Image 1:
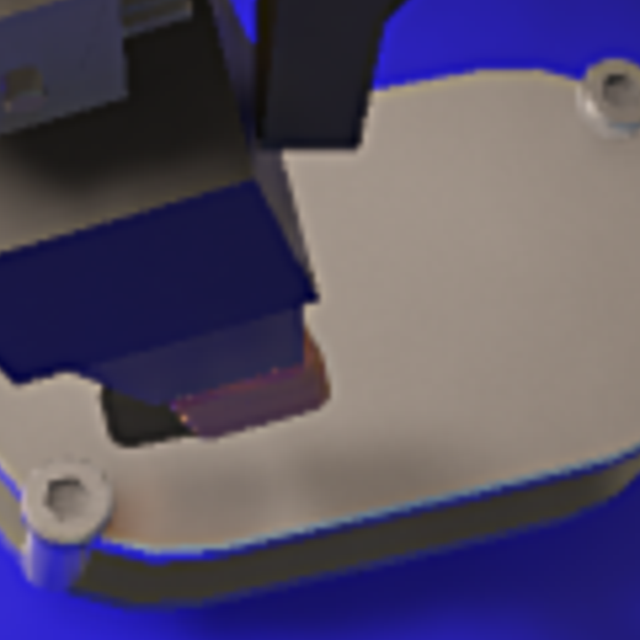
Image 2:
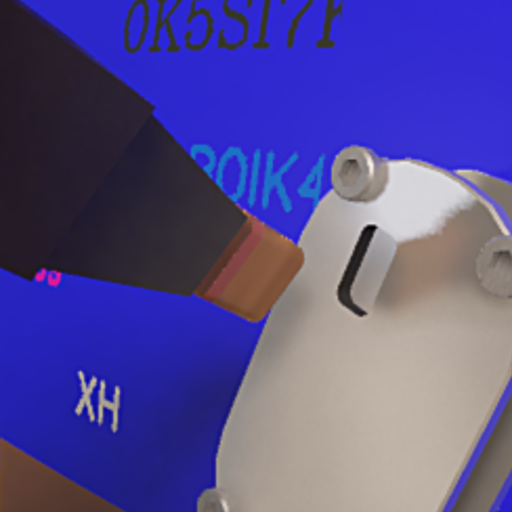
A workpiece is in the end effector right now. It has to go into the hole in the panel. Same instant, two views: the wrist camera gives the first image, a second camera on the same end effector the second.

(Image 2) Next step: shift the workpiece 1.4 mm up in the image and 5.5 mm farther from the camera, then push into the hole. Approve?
Not yet. That move goes the wrong way. Tilt the workpiece's rear end 17 degrees down in the image and 10 degrees farther from the camera, pivoting on its tip. Turn it 2 degrees counterclockwise, as seen from its rear end. Shift the workpiece 1.4 mm up in the image and 5.5 mm closer to the camera. Then guide it straight in.
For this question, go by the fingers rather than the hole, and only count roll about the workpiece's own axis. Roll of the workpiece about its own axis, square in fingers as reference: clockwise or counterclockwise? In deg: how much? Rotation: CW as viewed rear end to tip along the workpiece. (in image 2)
12 degrees counterclockwise
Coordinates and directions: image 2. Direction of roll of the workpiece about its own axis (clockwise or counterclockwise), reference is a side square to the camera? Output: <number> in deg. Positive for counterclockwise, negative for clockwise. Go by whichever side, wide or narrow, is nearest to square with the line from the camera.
-9
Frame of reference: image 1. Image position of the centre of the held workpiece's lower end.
(257, 393)
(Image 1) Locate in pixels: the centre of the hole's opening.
(174, 402)
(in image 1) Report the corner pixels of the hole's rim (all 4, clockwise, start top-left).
(94, 381), (234, 353), (254, 423), (112, 452)
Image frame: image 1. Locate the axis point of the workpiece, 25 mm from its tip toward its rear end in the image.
(180, 279)
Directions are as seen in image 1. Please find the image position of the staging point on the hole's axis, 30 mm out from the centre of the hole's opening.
(226, 235)
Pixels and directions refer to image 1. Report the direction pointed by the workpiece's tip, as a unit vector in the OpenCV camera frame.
[0.27, 0.43, 0.86]
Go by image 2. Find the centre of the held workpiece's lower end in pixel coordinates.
(270, 280)
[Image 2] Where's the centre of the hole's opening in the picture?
(365, 270)
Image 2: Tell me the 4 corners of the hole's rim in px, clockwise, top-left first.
(366, 219), (400, 241), (365, 321), (333, 298)
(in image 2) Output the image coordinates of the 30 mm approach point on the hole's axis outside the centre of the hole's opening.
(172, 264)
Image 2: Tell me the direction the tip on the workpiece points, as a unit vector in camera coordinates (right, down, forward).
[0.42, 0.40, 0.81]
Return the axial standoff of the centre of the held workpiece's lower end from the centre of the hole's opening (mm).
10.7
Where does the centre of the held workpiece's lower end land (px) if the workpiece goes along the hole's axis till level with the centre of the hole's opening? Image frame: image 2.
(330, 281)
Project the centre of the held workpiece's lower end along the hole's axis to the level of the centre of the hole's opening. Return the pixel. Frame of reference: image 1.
(237, 444)
